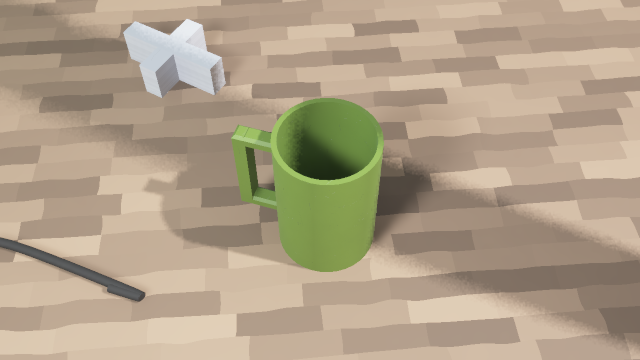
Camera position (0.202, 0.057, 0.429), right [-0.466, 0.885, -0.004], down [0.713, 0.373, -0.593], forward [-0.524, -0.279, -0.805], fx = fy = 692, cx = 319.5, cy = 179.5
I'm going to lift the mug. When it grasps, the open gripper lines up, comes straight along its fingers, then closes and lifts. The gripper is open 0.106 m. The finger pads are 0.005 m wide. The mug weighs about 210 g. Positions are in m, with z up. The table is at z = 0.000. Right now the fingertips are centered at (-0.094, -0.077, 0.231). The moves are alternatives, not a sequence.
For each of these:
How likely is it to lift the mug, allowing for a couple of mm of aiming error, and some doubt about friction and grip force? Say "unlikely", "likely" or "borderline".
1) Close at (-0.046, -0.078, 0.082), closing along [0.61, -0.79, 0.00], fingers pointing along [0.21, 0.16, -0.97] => likely
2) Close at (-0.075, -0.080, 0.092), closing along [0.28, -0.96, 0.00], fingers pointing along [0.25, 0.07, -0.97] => unlikely
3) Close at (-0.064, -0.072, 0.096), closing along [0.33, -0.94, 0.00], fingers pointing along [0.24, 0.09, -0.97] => unlikely
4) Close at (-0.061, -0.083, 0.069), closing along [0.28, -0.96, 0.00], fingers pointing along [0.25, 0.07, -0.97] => unlikely
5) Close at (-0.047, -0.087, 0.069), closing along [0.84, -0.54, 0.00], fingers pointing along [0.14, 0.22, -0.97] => likely
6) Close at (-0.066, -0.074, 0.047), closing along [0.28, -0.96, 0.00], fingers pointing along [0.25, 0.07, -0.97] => unlikely
